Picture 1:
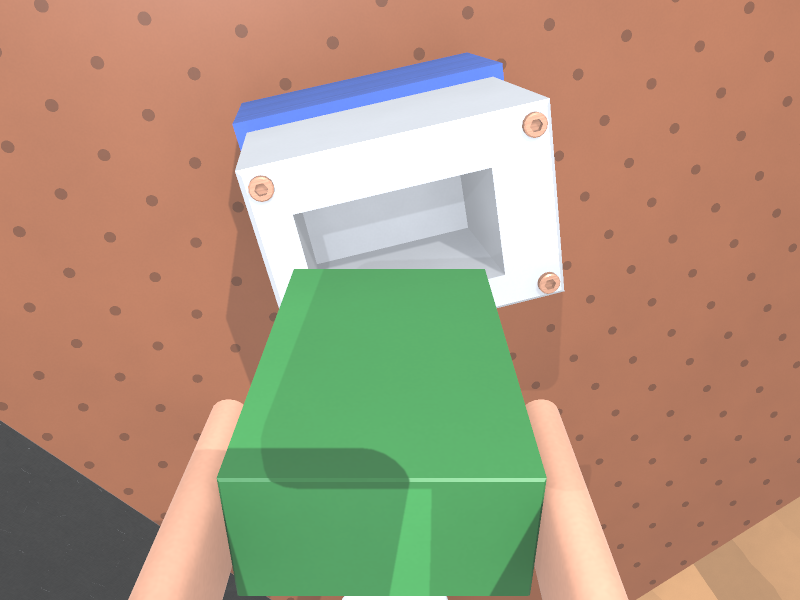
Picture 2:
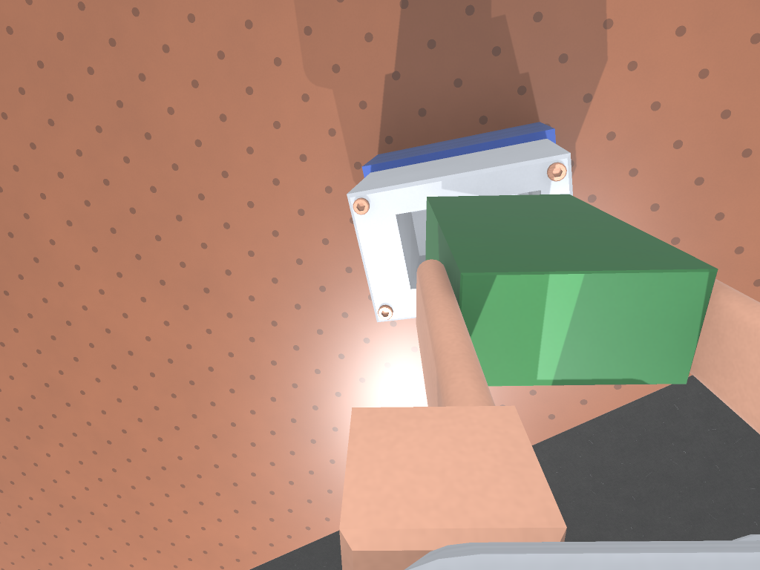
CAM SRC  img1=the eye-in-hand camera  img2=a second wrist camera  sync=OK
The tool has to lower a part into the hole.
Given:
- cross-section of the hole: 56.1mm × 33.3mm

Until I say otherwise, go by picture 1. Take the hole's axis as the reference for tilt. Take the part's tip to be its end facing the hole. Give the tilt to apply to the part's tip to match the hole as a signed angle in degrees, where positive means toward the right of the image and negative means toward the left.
-9°
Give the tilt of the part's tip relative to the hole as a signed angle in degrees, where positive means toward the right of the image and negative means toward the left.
+9°
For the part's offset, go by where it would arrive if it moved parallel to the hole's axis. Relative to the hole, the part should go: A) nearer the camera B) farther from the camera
A
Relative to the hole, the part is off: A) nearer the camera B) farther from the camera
B
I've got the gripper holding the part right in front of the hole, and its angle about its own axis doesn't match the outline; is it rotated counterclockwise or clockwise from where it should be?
It's rotated 11° clockwise from where it should be.
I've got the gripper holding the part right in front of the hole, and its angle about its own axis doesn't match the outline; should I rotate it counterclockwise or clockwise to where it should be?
Rotate it 11° counterclockwise.
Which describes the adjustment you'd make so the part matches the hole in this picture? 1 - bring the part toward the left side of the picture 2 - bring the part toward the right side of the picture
2
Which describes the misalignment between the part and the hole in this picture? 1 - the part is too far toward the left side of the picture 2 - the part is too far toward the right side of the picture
1
